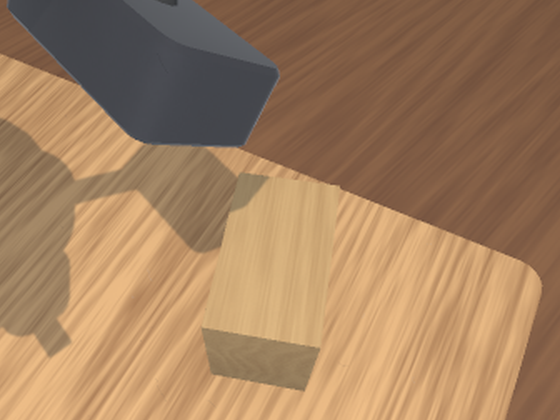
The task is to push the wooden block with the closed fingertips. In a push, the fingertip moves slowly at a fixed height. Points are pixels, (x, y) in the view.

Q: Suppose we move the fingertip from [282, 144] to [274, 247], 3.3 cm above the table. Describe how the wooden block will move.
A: It slides along with almost no turn.
